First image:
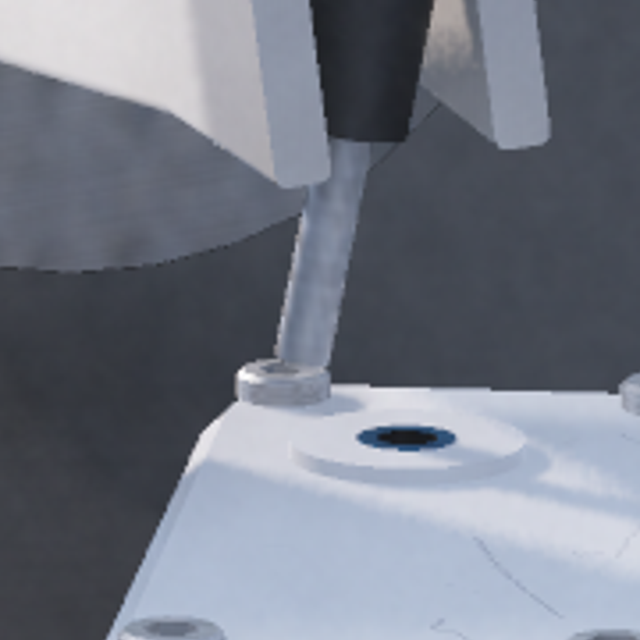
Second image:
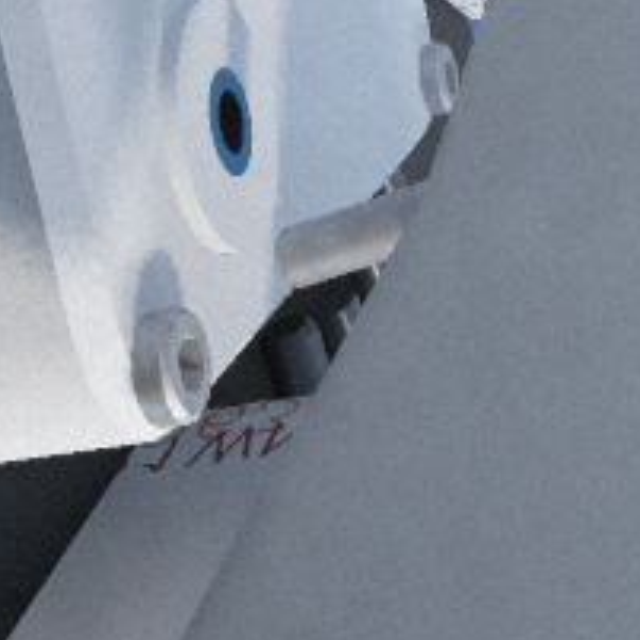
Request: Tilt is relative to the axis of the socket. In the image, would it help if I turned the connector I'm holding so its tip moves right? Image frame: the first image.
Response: Yes
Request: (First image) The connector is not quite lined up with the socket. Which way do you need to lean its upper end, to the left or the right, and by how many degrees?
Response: To the left, 10.6°
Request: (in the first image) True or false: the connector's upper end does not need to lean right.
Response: true
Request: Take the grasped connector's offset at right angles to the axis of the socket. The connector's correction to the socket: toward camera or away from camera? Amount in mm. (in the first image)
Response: Toward camera, 6.3 mm.
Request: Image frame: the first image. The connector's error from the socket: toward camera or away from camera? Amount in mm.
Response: Away from camera, 6.3 mm.
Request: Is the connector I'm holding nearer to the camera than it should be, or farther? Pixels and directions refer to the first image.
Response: It's farther than it should be.
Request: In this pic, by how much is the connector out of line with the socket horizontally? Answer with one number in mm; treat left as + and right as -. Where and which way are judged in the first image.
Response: +7.7 mm
